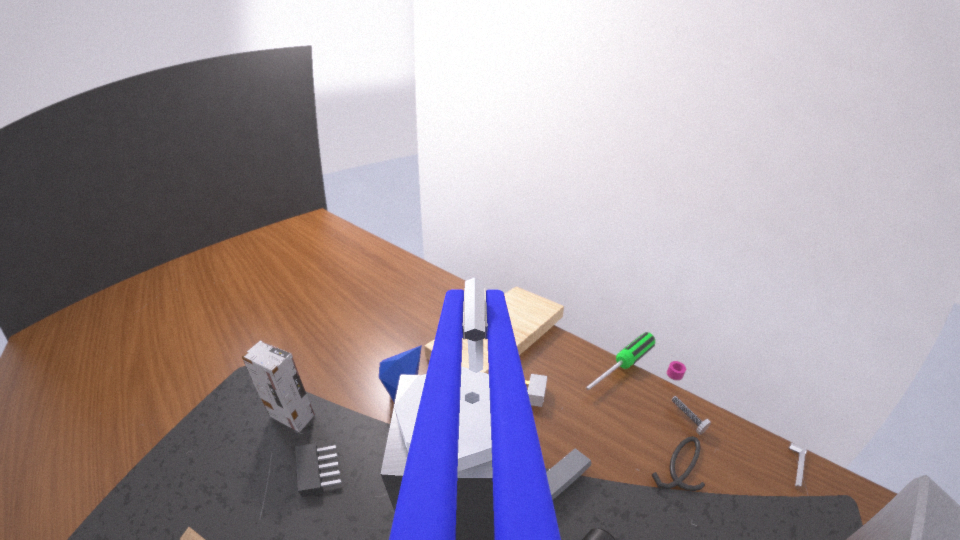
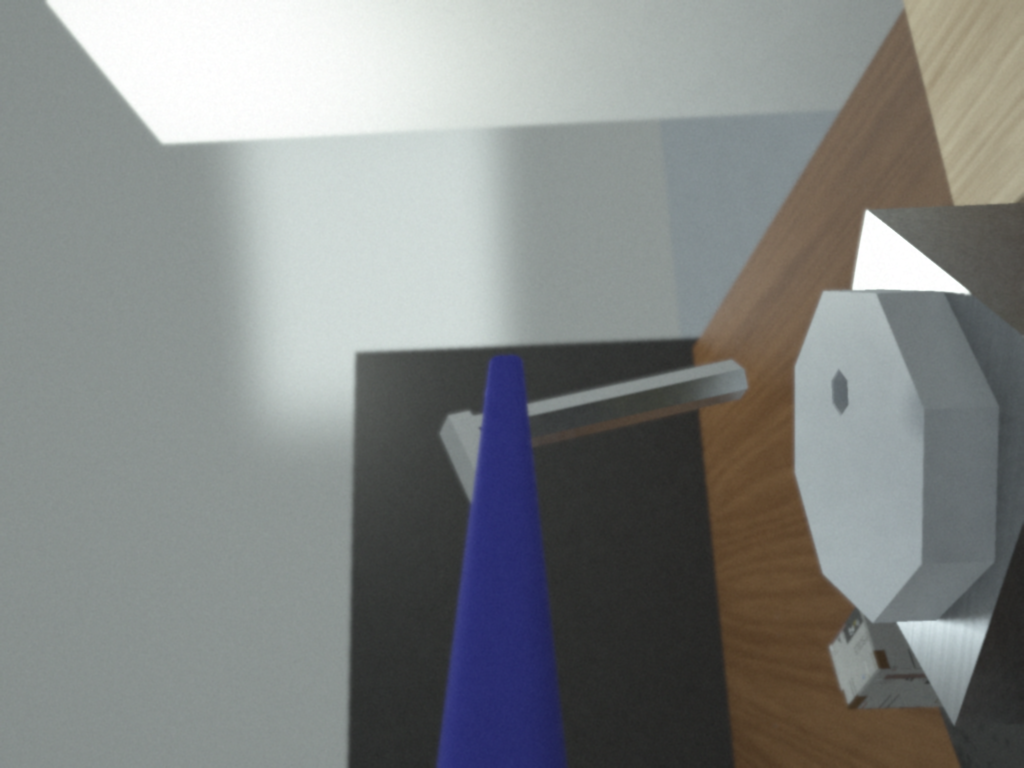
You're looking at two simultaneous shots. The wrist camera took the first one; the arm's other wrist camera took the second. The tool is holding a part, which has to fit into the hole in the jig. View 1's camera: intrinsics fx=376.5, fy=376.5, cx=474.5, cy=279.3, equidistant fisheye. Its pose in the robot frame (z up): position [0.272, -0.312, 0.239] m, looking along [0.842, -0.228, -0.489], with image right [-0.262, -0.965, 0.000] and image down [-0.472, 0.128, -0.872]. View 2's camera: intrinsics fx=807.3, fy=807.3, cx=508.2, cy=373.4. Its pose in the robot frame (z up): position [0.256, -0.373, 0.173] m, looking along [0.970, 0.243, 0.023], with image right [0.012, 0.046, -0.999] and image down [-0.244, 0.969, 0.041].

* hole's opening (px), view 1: (472, 397)
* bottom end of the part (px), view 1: (476, 366)
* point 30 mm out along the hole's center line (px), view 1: (471, 339)
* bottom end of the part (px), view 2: (738, 378)
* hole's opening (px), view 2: (839, 392)
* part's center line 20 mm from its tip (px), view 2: (617, 405)
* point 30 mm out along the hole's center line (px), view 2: (639, 400)
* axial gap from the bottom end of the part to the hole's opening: 14.7 mm
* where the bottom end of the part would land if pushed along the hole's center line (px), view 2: (834, 374)
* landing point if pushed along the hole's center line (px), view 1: (476, 392)
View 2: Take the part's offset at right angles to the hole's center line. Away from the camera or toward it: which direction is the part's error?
Away from the camera.
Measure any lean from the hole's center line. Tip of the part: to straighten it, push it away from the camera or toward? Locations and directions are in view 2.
Toward
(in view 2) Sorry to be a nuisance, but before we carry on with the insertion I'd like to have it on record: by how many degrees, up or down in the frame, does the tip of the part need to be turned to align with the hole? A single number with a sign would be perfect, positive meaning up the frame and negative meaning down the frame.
-10°
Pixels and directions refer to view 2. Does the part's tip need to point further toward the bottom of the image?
Yes
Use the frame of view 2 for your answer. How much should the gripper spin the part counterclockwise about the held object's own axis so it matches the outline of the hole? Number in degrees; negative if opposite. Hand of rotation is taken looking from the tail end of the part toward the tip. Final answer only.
0
